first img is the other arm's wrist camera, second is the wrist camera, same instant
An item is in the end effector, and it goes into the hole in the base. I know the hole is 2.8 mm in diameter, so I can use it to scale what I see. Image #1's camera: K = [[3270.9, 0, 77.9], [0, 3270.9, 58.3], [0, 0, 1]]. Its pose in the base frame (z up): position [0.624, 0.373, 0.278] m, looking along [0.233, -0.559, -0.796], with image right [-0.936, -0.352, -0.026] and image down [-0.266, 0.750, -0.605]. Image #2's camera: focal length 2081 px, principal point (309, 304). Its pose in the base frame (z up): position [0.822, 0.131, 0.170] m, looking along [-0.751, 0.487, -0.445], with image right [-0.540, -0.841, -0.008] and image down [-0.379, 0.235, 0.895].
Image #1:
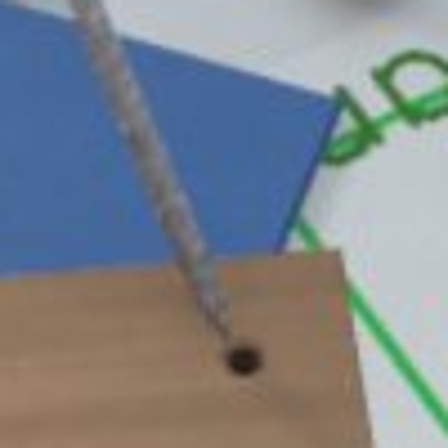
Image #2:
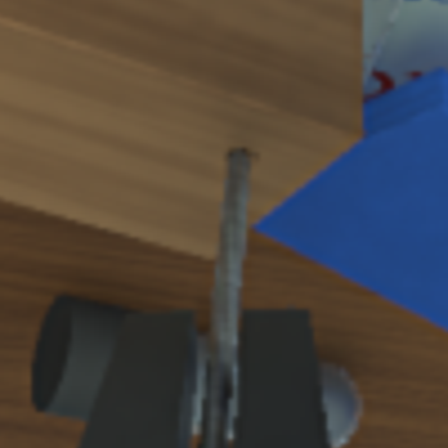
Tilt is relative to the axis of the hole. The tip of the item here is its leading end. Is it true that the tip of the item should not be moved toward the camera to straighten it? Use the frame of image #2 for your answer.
No
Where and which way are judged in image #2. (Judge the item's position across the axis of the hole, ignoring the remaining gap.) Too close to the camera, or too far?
Too close.
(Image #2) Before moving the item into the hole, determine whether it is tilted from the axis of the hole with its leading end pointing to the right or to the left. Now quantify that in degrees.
1 degree right
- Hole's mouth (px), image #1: (244, 357)
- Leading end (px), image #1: (226, 338)
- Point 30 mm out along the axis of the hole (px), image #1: (250, 135)
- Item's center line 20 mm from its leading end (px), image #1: (137, 125)
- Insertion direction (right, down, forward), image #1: [0.03, 0.61, 0.80]
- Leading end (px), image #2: (239, 149)
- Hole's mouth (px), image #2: (241, 157)
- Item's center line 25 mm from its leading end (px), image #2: (229, 259)
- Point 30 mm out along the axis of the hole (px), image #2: (234, 417)
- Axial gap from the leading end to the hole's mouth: 0.3 mm
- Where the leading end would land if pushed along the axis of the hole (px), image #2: (239, 147)
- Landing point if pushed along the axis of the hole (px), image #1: (226, 340)
